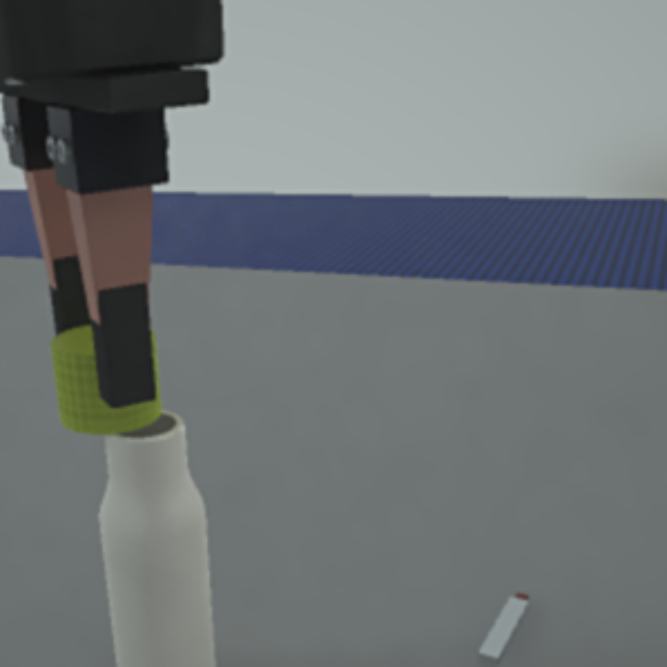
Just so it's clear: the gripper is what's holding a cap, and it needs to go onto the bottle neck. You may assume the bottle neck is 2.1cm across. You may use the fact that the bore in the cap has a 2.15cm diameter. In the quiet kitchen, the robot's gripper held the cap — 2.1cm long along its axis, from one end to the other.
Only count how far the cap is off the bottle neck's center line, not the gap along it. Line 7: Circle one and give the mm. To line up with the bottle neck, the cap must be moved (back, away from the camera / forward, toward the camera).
Forward, toward the camera, 8.7 mm

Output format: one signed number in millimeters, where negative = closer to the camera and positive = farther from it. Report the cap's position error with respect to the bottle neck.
8.7

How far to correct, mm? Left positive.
-8.3 mm

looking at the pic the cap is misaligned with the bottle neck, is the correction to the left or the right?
to the right

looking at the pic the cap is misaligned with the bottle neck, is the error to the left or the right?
to the left
